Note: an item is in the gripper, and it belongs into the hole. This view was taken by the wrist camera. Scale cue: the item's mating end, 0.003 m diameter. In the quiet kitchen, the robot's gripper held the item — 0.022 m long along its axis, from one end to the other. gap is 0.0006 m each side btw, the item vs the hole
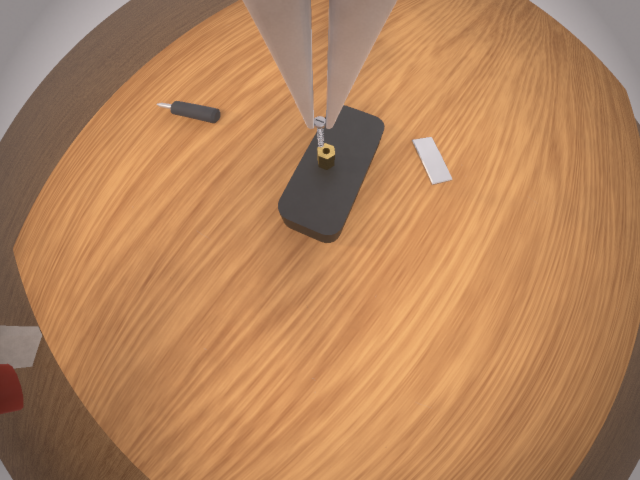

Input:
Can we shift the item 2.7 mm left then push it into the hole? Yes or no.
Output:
No. That move goes the wrong way. Swing the item's rear end 5 degrees farther from the camera, pivoting on its tip. Shift the item 2.7 mm right. Then push it straight in.
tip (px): (321, 145)
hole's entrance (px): (326, 150)
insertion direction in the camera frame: [0.01, 0.23, 0.97]
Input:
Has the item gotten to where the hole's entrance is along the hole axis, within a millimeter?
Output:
no
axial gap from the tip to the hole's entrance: 5.7 mm
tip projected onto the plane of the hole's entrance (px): (321, 150)
